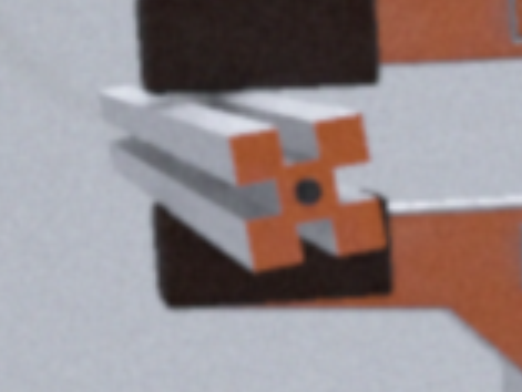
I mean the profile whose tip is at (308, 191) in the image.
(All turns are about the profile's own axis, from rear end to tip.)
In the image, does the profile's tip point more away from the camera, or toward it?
toward
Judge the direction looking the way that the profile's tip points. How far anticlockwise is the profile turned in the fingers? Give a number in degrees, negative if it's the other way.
-7.0
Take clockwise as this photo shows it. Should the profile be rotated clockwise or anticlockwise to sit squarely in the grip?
clockwise
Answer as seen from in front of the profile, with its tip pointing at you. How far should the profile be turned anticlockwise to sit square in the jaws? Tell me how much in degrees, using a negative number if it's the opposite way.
-7.0
